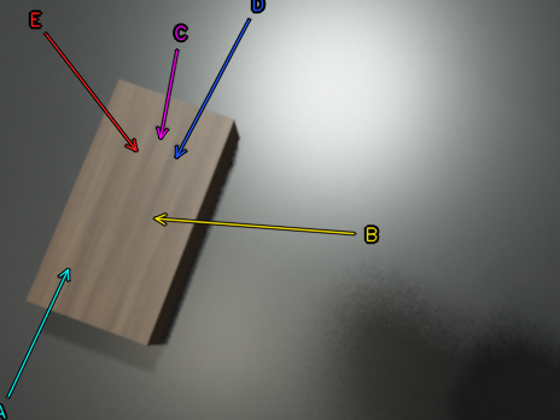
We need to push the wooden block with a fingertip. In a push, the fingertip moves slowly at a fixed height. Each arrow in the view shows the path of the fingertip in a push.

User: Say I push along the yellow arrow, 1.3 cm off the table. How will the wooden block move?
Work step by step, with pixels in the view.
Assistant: The push goes from (354, 233) to (155, 218).
In the view, it goes mostly left.
The center of mass is at (140, 213).
The push's line passes through the center of mass.
Pushing left, through the center of mass, slides it with almost no turn.
Answer: It slides along with almost no turn.
